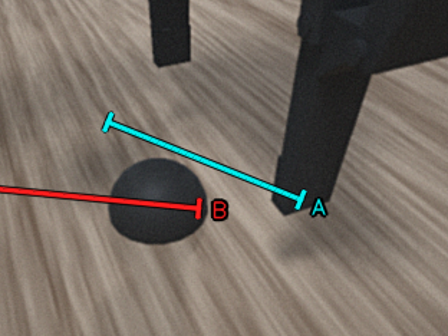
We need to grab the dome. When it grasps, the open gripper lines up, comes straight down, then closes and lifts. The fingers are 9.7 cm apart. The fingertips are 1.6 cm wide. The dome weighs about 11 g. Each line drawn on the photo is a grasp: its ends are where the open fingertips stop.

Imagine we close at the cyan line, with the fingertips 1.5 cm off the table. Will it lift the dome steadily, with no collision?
No
